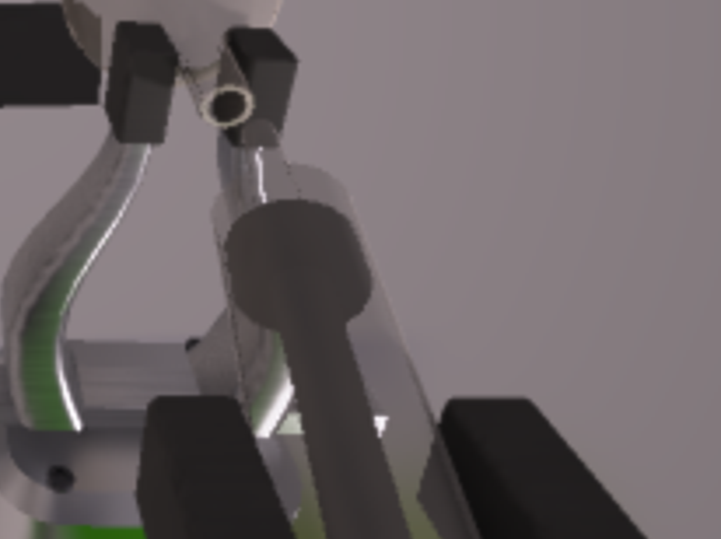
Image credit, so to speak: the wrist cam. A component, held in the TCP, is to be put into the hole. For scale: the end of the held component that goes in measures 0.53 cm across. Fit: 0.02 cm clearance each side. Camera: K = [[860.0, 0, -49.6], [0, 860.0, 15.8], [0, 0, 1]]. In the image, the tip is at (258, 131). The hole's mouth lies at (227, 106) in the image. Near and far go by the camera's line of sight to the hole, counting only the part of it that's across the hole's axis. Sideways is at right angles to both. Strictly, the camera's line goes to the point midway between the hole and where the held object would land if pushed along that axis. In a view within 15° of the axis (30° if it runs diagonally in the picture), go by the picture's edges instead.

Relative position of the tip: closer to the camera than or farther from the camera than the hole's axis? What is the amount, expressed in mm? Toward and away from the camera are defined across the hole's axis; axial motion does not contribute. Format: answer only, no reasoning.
Closer, 3 mm

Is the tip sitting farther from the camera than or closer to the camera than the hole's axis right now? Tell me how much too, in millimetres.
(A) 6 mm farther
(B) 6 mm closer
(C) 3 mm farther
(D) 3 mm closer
D

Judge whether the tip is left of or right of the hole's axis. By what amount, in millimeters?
Right, 2 mm

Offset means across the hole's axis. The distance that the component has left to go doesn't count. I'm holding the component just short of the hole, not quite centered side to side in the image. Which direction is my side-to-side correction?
Leftward.

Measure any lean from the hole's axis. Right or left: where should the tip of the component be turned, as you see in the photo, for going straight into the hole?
left

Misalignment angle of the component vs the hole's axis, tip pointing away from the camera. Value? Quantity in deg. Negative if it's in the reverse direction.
4.8
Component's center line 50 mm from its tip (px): (355, 491)
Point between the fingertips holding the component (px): (328, 448)
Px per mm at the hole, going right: 7.0
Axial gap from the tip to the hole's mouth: 10 mm
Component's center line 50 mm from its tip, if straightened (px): (447, 500)
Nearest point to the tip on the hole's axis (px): (248, 152)
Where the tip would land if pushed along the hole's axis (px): (236, 87)
